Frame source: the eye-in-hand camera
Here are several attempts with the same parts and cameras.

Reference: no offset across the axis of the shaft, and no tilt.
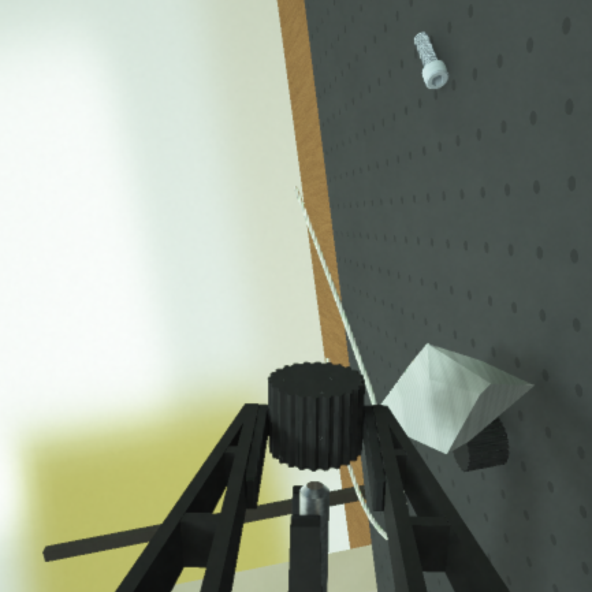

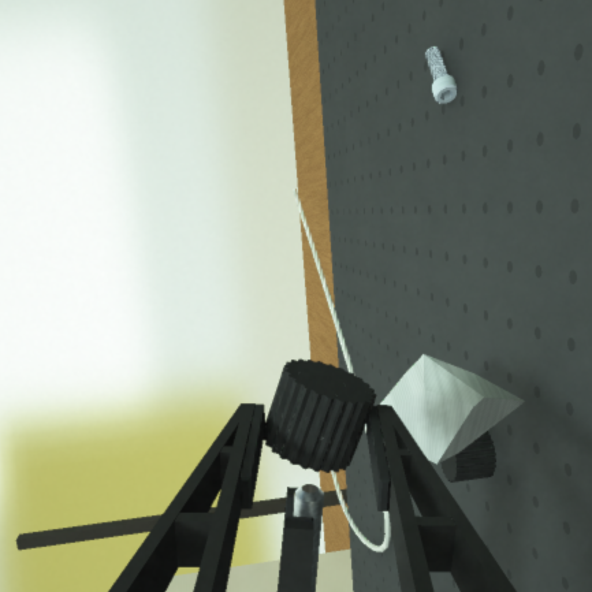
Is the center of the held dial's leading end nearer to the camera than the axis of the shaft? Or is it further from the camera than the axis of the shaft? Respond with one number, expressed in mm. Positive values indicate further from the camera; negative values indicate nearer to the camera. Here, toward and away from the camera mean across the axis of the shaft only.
-1.6
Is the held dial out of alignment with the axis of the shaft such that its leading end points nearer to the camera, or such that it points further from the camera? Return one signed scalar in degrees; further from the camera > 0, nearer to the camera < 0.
-1
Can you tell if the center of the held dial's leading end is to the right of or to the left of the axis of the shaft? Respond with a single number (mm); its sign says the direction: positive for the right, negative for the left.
-1.5
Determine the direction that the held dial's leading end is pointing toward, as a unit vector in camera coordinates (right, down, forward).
[-0.31, 0.89, 0.35]

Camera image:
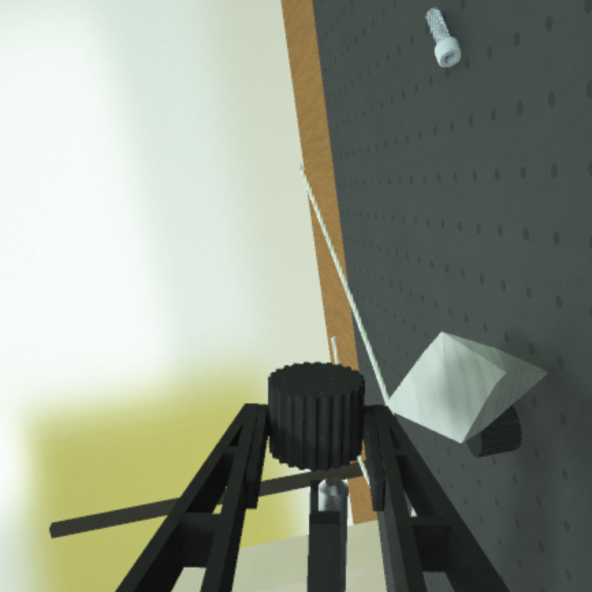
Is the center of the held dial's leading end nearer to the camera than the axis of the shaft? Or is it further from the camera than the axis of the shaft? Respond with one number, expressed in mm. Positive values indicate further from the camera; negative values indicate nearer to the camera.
+0.9
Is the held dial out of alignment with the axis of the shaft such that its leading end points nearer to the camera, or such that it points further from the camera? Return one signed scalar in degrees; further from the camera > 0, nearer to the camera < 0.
-2
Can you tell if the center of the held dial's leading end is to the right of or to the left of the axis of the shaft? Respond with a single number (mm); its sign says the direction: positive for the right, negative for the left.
-4.2
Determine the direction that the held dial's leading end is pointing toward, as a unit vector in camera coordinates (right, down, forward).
[0.00, 0.93, 0.38]

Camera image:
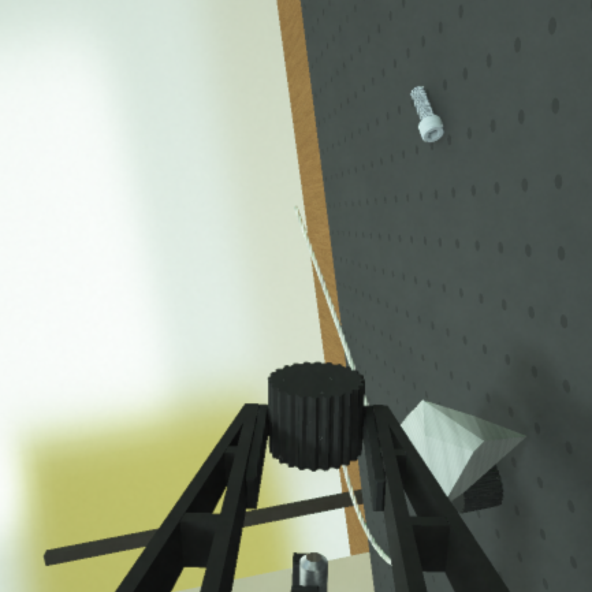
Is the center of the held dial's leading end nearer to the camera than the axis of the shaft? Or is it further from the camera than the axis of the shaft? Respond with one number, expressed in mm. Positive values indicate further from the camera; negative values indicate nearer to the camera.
0.0
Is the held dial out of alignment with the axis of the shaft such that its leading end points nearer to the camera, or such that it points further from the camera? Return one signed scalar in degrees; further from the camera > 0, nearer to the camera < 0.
0
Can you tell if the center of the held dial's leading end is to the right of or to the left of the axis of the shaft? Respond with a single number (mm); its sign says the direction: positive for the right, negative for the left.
0.0
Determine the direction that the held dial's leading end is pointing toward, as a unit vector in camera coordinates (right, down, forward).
[0.00, 0.93, 0.38]

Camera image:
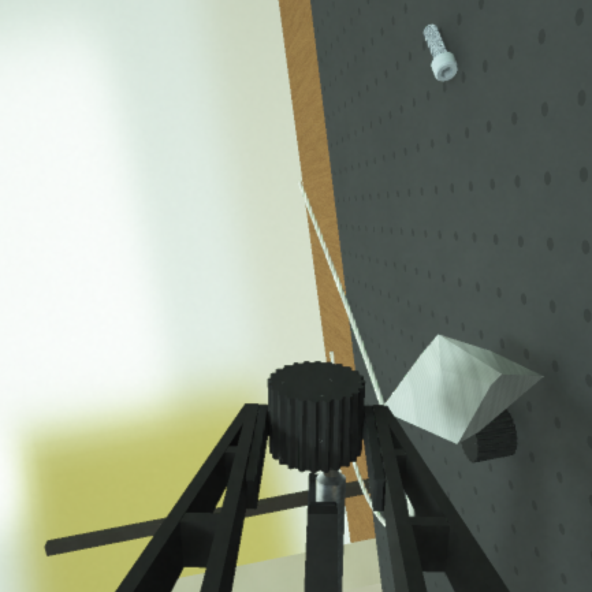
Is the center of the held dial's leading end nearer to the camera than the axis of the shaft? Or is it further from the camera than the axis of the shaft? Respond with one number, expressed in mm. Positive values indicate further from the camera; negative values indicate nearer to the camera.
-2.3
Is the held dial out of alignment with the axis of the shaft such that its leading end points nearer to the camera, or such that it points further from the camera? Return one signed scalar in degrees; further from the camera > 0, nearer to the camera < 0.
+3
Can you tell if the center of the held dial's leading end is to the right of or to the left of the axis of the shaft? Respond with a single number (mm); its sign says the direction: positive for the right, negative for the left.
-3.8
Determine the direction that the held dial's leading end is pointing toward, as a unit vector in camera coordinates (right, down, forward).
[0.00, 0.91, 0.42]

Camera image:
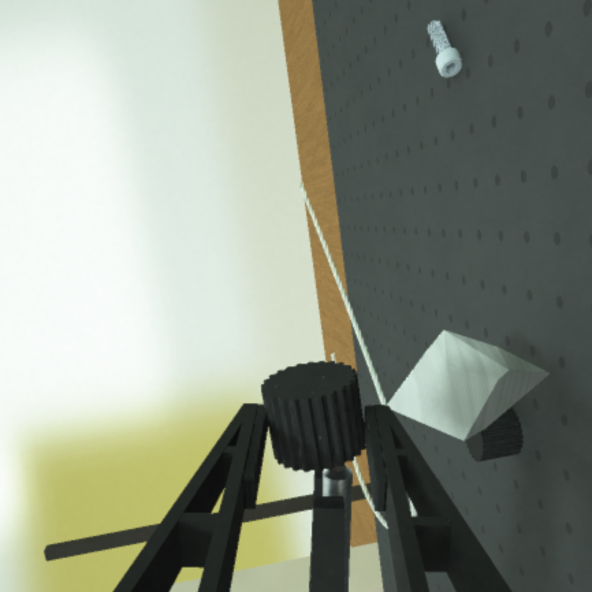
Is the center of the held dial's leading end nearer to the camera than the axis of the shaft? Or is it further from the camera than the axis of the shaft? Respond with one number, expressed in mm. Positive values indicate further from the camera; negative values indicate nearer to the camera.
-0.8
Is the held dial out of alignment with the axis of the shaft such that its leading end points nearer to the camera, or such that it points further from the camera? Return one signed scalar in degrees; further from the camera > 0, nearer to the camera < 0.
+1
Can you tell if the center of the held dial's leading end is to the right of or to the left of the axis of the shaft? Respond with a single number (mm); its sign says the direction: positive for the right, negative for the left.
-4.1
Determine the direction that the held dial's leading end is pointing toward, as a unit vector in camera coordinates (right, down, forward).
[0.16, 0.91, 0.38]

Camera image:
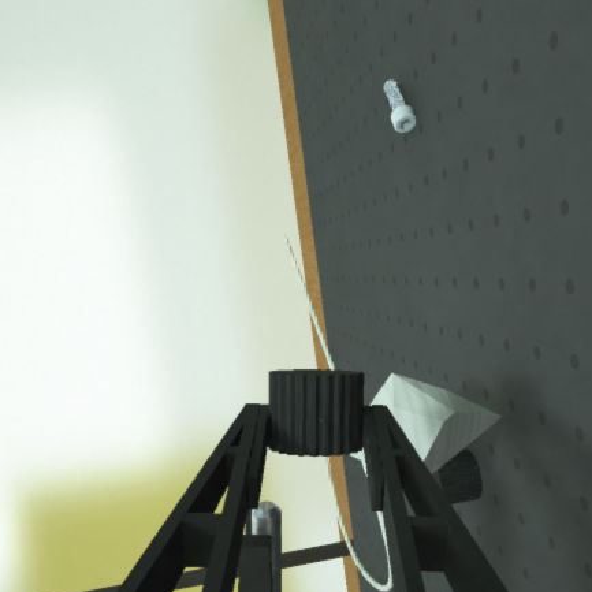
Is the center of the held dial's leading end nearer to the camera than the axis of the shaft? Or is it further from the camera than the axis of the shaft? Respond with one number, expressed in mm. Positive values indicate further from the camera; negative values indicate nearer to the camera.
-0.5
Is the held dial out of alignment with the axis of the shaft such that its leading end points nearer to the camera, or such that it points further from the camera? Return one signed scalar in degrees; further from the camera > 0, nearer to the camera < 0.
-13
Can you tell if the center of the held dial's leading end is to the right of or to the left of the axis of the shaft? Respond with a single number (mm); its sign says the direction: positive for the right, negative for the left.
+11.0
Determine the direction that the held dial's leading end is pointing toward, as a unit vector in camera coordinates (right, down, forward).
[-0.01, 1.00, 0.08]

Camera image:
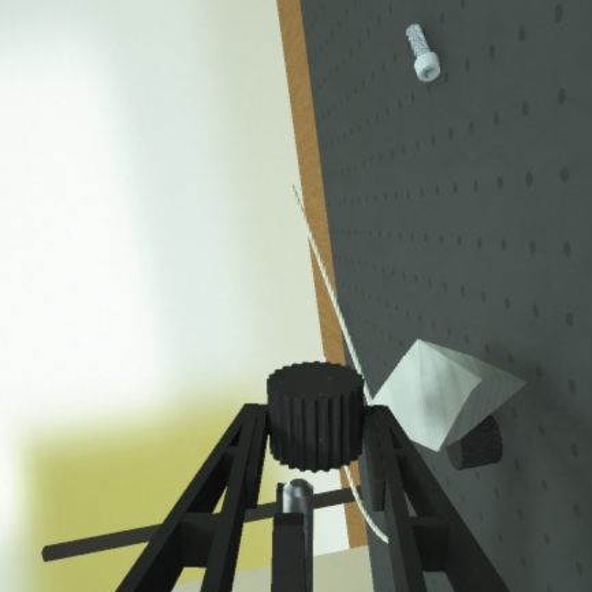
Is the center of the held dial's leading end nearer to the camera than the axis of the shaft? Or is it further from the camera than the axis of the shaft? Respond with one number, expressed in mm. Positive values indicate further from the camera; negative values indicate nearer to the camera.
+3.5
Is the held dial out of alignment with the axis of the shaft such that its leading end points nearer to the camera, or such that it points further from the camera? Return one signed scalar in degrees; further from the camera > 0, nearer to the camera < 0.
+2
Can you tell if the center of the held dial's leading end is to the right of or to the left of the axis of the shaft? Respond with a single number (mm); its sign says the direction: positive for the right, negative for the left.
+3.8
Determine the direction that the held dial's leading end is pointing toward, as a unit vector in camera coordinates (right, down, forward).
[0.02, 0.91, 0.41]
